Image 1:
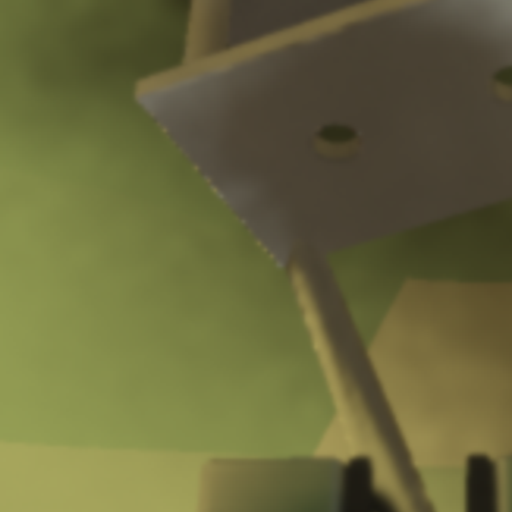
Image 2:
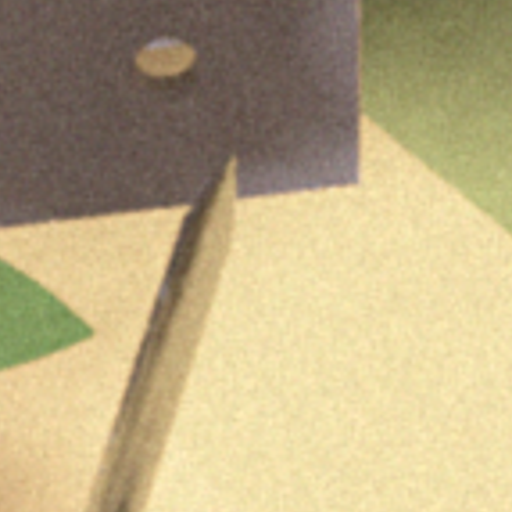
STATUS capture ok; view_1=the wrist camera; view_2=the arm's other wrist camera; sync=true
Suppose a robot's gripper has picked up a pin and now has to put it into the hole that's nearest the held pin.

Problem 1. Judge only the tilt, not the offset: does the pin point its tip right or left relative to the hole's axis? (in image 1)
left
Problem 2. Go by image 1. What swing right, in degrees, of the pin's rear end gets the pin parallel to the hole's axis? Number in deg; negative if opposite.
-10.8
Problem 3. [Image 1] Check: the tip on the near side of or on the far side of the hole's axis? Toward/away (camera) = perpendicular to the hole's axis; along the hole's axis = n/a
far side
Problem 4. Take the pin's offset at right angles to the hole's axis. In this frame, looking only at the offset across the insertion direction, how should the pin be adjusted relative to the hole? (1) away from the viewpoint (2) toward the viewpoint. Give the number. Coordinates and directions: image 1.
2
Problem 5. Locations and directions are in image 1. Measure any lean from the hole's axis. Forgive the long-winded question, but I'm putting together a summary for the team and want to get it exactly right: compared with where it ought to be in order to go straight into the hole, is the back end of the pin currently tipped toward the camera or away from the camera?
Toward
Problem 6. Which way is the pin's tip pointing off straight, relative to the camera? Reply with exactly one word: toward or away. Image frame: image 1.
away
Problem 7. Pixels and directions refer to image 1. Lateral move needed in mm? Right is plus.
4 mm
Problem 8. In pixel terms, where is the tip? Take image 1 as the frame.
[297, 241]
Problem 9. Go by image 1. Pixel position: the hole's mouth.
[336, 144]
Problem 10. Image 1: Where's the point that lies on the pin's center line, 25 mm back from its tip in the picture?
[334, 335]
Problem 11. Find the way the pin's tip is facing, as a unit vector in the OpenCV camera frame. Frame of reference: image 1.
[-0.27, -0.39, 0.88]
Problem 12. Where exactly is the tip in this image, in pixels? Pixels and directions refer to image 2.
[231, 157]
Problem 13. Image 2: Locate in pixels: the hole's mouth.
[166, 70]
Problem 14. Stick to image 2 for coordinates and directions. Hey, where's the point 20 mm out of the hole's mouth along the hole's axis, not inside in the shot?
[182, 213]
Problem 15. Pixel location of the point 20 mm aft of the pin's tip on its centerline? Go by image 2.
[165, 358]
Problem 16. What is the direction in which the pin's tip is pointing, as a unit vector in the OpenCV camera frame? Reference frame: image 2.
[0.31, -0.90, 0.31]
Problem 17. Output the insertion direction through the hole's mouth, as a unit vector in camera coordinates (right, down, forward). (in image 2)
[-0.04, -0.76, 0.64]
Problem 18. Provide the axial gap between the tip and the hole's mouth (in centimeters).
1.4 cm
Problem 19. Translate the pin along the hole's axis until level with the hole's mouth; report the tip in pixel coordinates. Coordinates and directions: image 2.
[218, 62]
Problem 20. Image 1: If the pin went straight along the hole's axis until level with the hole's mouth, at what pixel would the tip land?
[302, 156]
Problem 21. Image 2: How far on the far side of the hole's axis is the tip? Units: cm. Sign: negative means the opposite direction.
0.0
